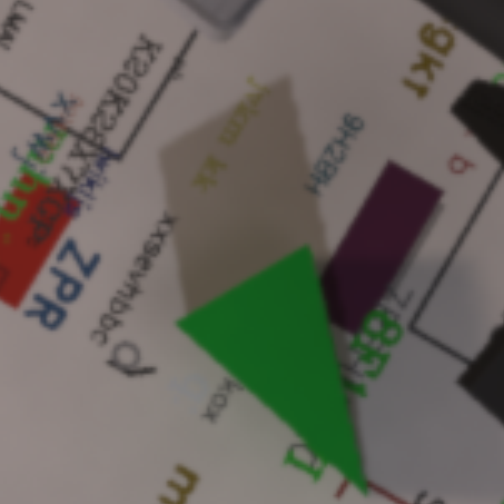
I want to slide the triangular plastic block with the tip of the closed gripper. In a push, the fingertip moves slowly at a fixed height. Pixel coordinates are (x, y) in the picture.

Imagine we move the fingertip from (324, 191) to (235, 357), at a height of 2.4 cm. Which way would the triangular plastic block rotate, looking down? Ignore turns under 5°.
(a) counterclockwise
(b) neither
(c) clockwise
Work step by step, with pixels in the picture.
In the picture, it goes mostly down.
The center of mass is at (286, 358).
The push's line passes left of the center of mass.
Pushing down, left of the center of mass, turns it counterclockwise.
Answer: a
